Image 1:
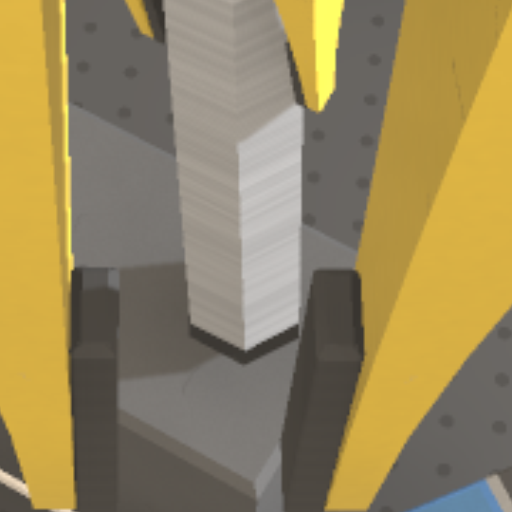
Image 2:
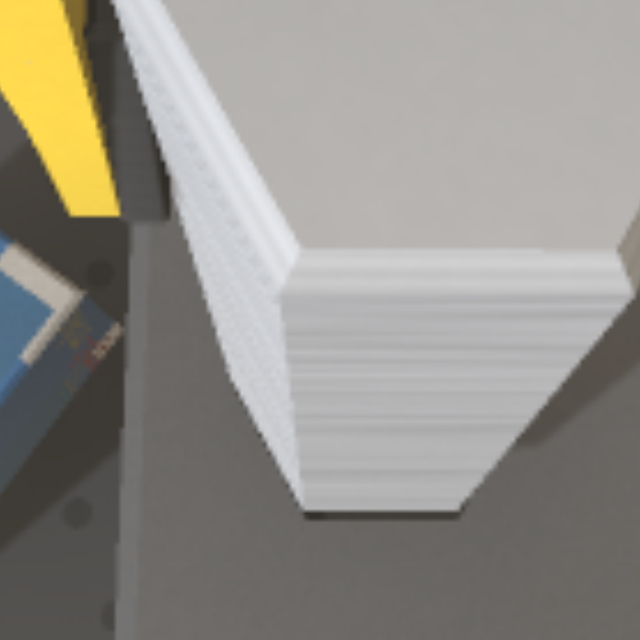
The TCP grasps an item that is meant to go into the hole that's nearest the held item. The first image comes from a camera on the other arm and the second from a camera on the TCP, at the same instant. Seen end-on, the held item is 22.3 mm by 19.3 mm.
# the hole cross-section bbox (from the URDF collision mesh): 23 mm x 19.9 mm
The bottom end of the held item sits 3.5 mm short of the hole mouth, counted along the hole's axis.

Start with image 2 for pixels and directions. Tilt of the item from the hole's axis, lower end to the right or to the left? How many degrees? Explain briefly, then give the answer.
Lower end at (380, 380)
50 mm back along its center line: (403, 262)
If it were straight, that would be at (329, 251)
The difference has a component of 74.2 px to the right
At about 18.68 px/mm, that's 74.2 / 18.68 = 4.0 mm
Its upper end leans asin(4.0 / 50) = 5° that way, so its lower end points to the left
Answer: left, 5°
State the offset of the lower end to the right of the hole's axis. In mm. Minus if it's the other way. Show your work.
Lower end at (380, 380), hole at (382, 386)
Gap along the axis ≈ 3.5 mm
Pushed straight in, it lands at (382, 387)
Its miss has a component of 0.0 px to the left
Scale that way ≈ 13.03 px/mm
Offset = 0.0 / 13.03 = 0.0 mm
Answer: 0.0
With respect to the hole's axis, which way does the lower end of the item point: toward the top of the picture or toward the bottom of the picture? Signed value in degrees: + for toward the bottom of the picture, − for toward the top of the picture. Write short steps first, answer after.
Lower end at (380, 380)
50 mm back along its center line: (403, 262)
If it were straight, that would be at (329, 251)
The difference has a component of 10.0 px toward the bottom of the picture
At about 18.54 px/mm, that's 10.0 / 18.54 = 0.5 mm
Its upper end leans asin(0.5 / 50) = 1° that way, so its lower end points toward the top of the picture
Answer: -1
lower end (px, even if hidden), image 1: (244, 299)
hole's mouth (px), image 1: (243, 308)
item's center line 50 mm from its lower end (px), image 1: (239, 141)
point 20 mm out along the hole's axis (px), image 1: (249, 256)
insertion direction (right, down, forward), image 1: [-0.03, 0.46, 0.89]
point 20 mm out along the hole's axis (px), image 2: (367, 346)
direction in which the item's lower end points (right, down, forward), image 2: [-0.04, 0.31, 0.95]
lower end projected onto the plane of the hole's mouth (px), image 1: (243, 308)
